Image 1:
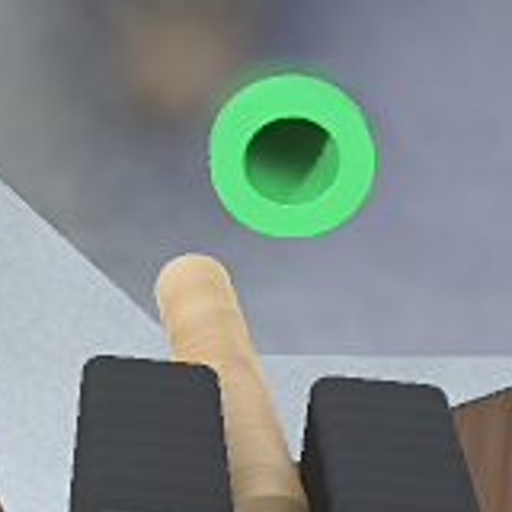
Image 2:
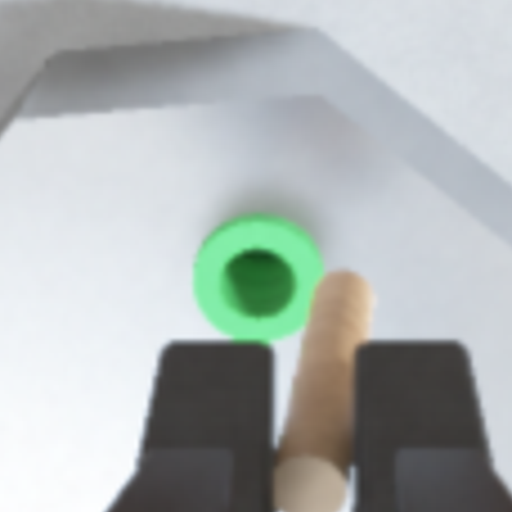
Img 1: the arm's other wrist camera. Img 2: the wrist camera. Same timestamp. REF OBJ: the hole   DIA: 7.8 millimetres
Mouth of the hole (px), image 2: (257, 284)

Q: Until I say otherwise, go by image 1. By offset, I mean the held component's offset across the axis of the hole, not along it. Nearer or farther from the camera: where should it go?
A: nearer

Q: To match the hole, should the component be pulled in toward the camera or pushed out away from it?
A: Pulled in
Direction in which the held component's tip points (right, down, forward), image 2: [0.10, -0.35, 0.93]
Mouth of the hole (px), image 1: (292, 162)
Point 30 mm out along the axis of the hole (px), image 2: (245, 442)
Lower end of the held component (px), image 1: (192, 288)
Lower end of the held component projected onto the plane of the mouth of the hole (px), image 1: (184, 208)

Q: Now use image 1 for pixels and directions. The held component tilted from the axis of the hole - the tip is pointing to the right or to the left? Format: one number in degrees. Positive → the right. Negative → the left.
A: -5.7

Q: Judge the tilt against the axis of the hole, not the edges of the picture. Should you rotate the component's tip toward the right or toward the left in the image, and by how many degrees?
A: Toward the right, 5.7°
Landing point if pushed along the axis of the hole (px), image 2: (340, 238)

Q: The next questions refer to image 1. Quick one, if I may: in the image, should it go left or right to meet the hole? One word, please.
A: right

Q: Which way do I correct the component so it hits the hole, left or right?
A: right
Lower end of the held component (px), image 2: (343, 298)
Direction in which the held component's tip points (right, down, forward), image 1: [-0.05, -0.25, 0.97]
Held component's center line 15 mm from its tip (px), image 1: (225, 394)
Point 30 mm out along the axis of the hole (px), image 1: (336, 352)
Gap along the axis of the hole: 13 mm

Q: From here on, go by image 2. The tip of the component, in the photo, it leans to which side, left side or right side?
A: right
